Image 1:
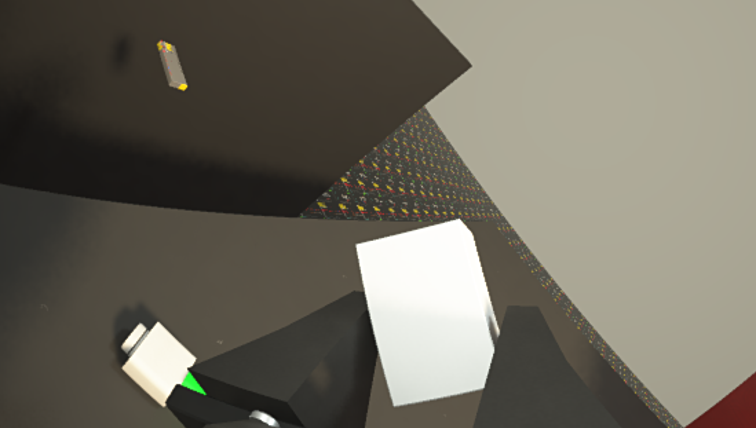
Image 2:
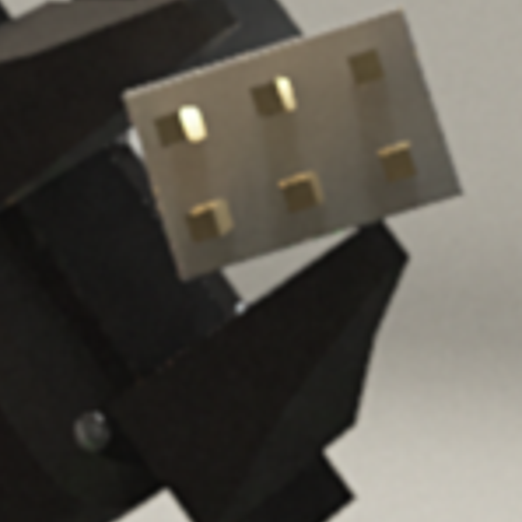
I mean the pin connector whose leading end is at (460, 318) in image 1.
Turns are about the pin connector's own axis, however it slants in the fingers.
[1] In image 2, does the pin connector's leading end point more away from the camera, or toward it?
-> toward
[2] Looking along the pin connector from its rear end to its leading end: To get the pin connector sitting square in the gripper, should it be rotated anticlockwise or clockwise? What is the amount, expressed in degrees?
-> clockwise, 18 degrees
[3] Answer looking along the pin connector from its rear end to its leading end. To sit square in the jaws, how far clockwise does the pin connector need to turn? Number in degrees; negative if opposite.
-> 18
